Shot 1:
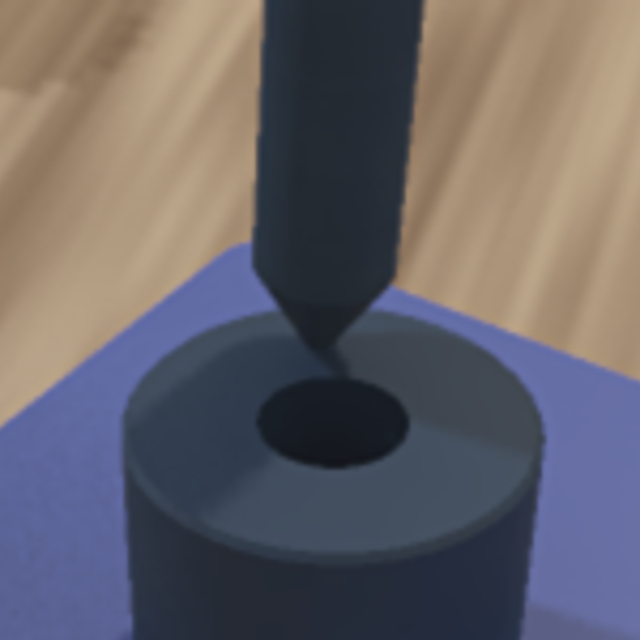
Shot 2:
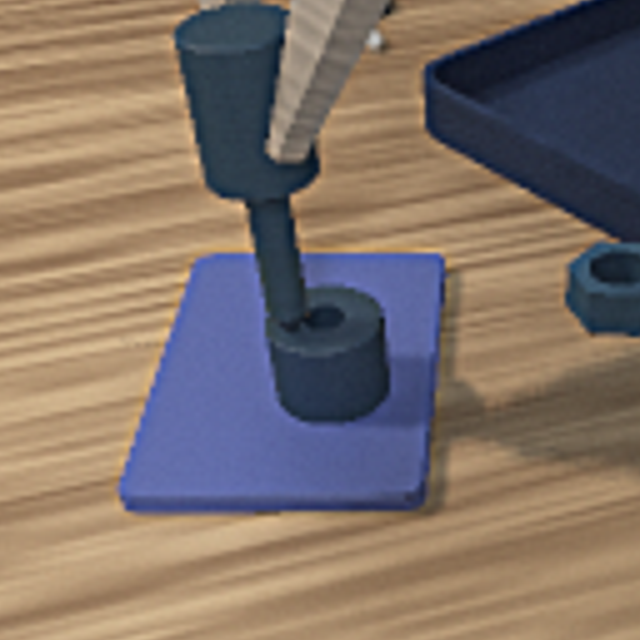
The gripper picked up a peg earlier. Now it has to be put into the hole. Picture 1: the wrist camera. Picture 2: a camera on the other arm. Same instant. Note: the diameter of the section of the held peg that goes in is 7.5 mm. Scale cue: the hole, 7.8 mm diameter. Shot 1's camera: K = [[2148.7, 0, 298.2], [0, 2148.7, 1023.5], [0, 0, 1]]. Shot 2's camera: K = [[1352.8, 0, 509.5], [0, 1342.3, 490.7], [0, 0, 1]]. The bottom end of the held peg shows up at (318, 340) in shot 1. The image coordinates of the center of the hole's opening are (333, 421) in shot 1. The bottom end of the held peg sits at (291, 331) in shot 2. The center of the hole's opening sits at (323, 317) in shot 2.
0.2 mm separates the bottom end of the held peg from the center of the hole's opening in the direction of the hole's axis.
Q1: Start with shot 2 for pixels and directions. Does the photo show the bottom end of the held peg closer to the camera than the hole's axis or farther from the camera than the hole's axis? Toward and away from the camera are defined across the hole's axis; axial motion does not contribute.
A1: Closer
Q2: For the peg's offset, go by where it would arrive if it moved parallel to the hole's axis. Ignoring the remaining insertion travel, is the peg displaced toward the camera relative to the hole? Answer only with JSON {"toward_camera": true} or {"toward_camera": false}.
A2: {"toward_camera": true}
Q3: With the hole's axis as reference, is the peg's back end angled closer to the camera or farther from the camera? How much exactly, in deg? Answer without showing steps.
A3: Farther, 2°
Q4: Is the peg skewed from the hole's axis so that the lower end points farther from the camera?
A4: No
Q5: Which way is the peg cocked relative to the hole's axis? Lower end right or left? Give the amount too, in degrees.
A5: Right, 1°
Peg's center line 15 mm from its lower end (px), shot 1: (339, 63)
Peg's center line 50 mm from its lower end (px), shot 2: (242, 63)
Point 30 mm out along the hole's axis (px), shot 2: (303, 170)
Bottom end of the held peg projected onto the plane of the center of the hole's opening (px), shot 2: (291, 332)
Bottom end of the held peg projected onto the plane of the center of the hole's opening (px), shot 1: (318, 343)
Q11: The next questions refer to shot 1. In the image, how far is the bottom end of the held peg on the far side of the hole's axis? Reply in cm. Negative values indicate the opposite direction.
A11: 0.68
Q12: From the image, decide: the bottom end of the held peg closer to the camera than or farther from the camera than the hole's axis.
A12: Farther
